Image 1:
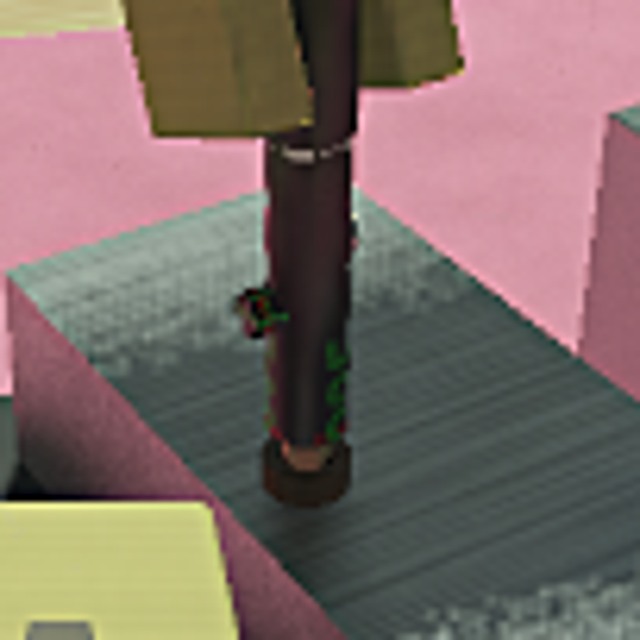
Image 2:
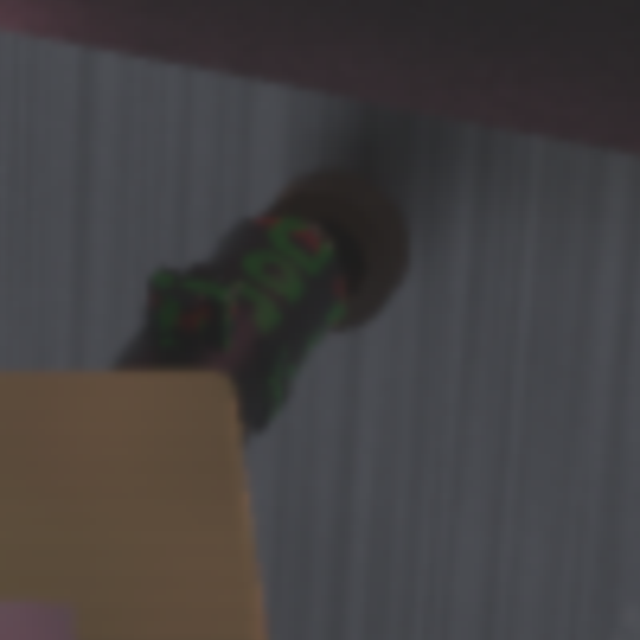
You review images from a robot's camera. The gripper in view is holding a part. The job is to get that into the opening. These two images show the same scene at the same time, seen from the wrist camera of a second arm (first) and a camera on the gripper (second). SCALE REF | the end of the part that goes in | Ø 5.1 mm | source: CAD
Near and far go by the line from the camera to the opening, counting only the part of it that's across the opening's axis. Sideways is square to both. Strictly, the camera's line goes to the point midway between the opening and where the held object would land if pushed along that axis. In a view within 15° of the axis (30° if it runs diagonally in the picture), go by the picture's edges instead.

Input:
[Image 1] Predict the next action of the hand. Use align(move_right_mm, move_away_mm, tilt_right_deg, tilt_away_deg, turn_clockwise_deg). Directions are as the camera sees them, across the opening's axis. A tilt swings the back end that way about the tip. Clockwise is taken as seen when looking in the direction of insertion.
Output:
align(0.0, 1.4, 1, 1, 0)
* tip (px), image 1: (306, 459)
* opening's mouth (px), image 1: (306, 453)
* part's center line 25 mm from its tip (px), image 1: (307, 272)
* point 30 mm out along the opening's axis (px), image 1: (313, 223)
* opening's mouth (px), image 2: (322, 261)
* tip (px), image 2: (305, 249)
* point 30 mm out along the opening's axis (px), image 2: (153, 482)
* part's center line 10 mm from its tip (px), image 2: (253, 311)
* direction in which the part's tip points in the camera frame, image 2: [0.40, -0.21, 0.89]
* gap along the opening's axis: 0.2 mm
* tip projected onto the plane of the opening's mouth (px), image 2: (306, 248)
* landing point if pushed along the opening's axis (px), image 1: (306, 461)
